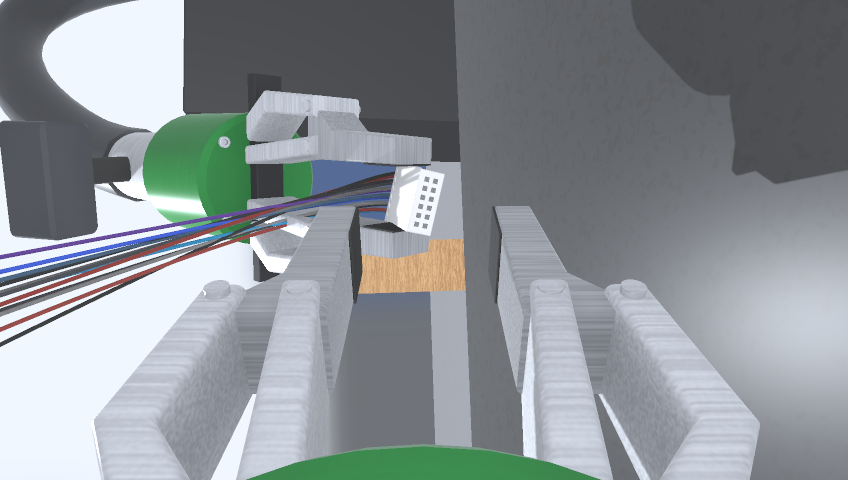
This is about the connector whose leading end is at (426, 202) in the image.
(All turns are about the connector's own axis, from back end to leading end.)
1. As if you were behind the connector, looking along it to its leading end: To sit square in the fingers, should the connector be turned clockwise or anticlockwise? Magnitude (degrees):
clockwise, 12°
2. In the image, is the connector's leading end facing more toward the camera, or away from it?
toward
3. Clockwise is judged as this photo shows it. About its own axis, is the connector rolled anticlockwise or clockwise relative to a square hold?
clockwise
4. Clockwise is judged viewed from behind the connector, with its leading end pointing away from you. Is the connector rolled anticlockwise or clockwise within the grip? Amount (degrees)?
anticlockwise, 12°
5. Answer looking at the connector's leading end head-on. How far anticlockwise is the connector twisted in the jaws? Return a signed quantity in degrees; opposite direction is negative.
-12
